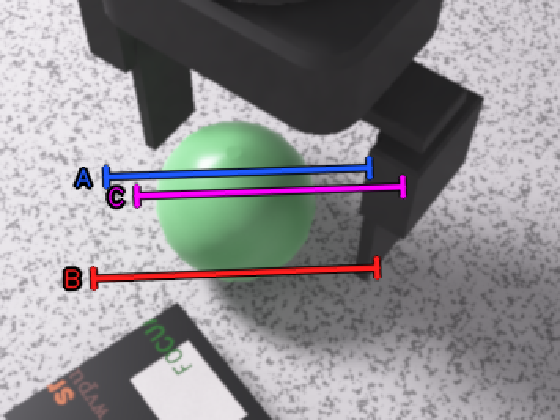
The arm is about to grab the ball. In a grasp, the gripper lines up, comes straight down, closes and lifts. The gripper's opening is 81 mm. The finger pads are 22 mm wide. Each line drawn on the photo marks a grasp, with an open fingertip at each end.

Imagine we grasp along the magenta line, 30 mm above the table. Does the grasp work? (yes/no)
yes
